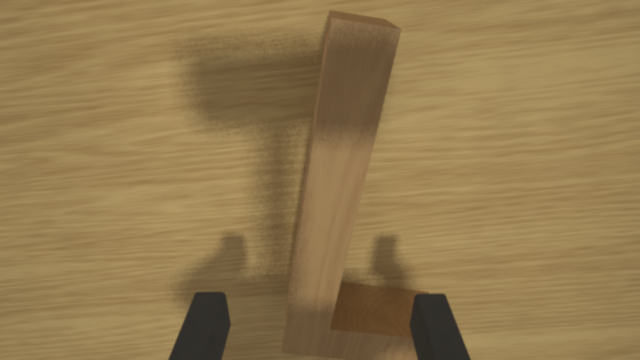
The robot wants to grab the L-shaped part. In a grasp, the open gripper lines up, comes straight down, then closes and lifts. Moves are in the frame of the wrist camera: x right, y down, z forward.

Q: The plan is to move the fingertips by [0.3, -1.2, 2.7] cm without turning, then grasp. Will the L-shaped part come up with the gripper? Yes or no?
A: Yes
